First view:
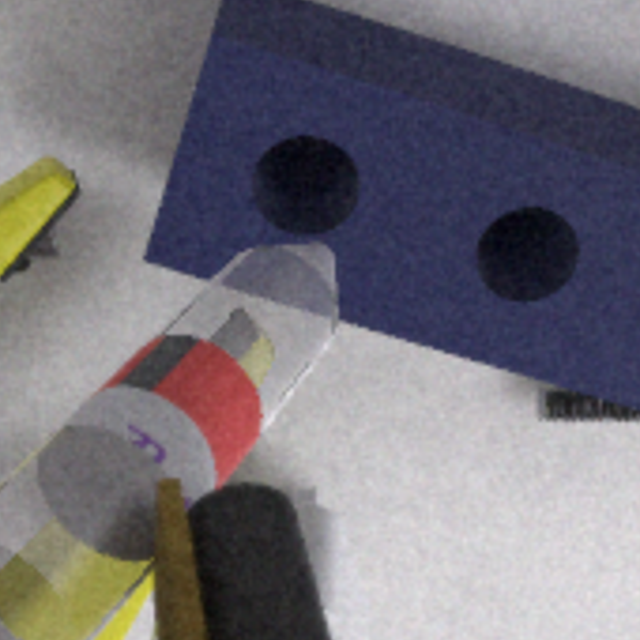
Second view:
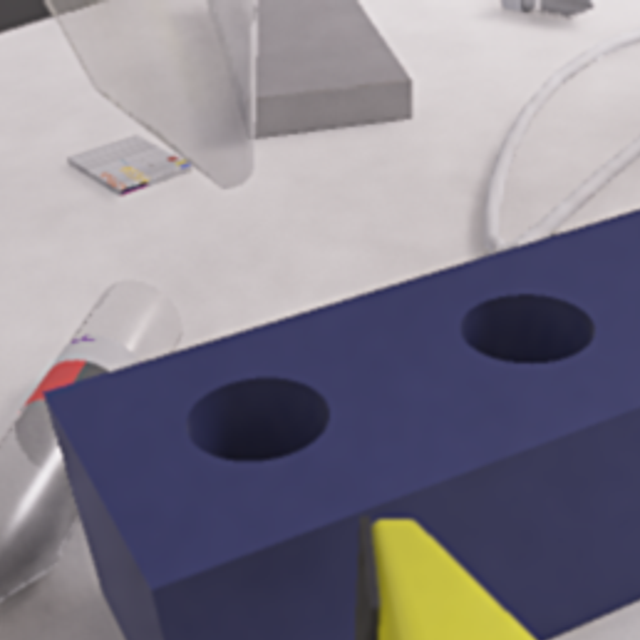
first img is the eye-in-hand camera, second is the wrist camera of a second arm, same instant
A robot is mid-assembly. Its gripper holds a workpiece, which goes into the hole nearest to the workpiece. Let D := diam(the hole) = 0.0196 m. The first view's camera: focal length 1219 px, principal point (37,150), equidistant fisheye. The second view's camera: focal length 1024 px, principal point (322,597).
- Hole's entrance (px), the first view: (305,186)
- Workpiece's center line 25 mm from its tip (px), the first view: (254,332)
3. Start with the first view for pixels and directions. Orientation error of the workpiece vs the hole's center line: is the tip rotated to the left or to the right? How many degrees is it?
21° right
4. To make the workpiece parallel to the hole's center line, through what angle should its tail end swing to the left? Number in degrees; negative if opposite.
-21
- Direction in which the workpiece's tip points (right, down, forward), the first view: [0.55, -0.35, 0.76]
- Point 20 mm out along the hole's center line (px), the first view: (303,237)
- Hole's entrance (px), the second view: (258,417)
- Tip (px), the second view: (235,174)
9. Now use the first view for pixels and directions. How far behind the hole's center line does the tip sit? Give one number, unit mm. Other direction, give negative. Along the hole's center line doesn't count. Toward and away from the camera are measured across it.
-2.4
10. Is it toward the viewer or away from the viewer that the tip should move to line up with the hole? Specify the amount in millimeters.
2.4 mm away
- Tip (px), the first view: (320,257)
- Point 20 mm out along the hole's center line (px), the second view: (240,280)
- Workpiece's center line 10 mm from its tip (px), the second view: (199,98)
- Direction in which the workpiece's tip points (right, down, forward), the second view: [0.32, 0.48, 0.82]
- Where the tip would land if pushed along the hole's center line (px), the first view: (321,175)
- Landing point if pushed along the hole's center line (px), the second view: (262,402)
